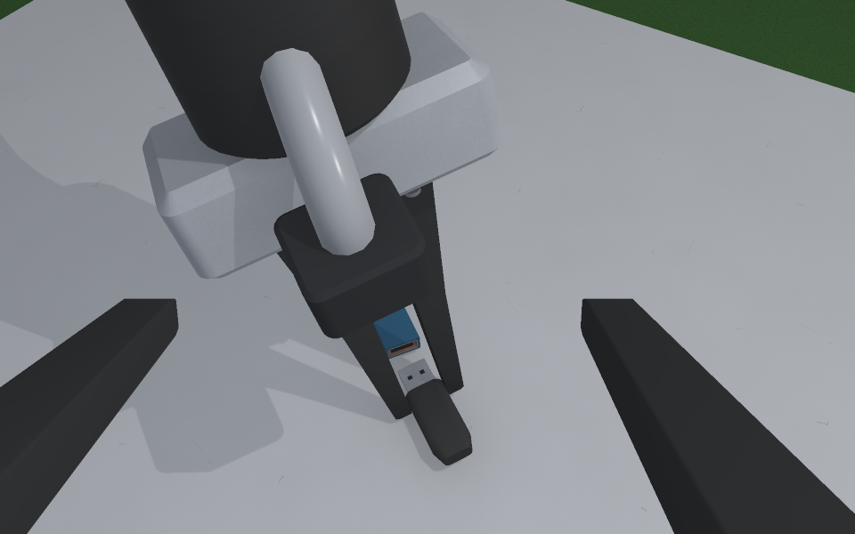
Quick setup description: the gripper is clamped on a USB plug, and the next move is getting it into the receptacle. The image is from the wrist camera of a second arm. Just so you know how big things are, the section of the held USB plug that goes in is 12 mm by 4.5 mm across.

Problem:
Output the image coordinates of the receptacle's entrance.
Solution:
(403, 348)
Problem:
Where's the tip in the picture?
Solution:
(411, 366)
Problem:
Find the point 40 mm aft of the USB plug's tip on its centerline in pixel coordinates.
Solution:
(453, 447)
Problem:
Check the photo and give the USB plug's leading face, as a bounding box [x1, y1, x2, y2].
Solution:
[397, 357, 426, 376]
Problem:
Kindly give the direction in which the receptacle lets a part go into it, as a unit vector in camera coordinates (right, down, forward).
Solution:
[-0.38, -0.70, 0.60]
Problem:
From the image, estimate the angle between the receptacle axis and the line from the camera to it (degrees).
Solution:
57°
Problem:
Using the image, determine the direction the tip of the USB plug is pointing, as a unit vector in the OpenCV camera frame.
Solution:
[-0.40, -0.67, 0.63]
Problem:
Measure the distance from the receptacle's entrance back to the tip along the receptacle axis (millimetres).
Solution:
9.6 mm
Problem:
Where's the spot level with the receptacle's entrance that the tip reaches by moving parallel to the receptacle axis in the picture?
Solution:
(403, 348)
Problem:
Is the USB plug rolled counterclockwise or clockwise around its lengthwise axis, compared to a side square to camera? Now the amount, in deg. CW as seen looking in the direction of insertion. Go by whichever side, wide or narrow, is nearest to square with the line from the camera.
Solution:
clockwise, 3°
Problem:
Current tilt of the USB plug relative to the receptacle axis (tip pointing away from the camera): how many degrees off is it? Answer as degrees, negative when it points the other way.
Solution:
2
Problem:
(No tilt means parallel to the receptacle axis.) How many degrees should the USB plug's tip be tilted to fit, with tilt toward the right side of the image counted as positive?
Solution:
2°
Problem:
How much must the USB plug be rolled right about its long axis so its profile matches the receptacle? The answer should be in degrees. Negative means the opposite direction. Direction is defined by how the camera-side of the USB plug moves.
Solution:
9
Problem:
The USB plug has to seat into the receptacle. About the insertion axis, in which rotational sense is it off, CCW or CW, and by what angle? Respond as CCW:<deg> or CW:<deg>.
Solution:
CCW:9
